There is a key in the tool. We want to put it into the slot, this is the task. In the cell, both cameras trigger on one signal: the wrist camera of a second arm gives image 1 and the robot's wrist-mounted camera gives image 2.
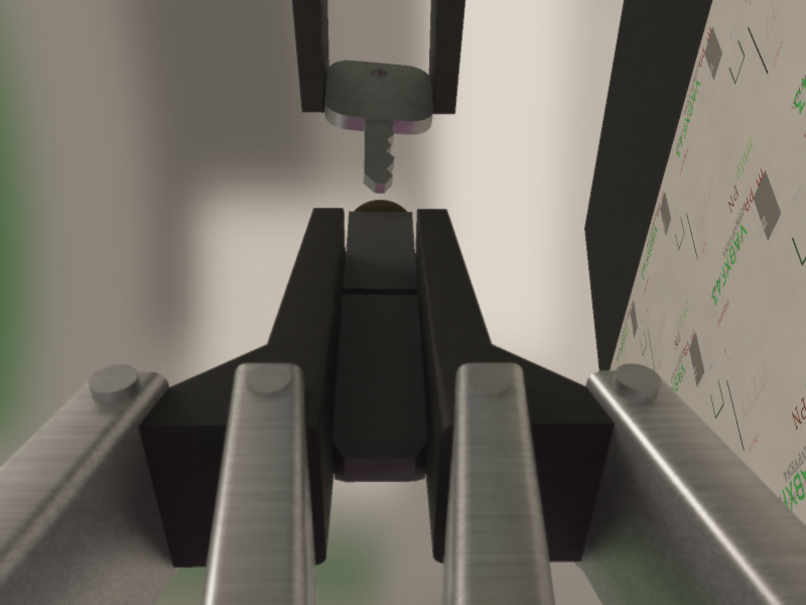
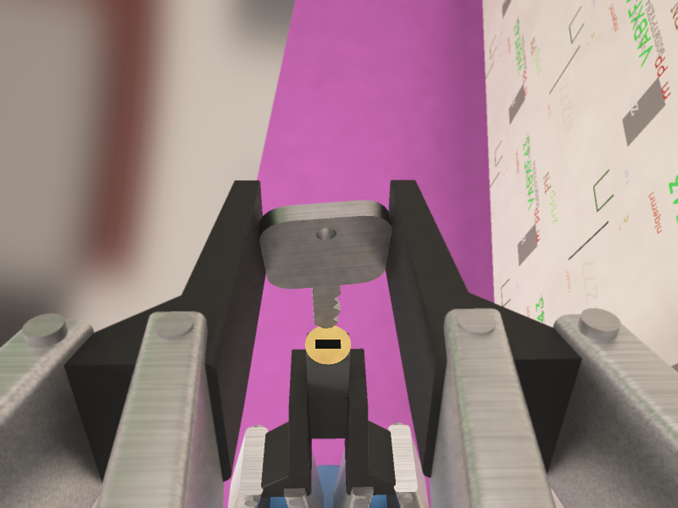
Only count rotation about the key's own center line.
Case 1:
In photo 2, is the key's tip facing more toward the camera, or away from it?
Away
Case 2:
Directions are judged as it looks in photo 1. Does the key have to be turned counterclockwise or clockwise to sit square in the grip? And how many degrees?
5° counterclockwise
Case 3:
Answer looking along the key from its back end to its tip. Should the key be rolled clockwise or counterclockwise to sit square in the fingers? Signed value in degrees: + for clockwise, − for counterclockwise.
5
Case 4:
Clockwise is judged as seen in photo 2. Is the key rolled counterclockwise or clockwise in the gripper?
Counterclockwise
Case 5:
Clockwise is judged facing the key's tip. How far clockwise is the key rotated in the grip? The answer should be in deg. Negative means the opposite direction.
5
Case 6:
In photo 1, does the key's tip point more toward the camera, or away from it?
Toward
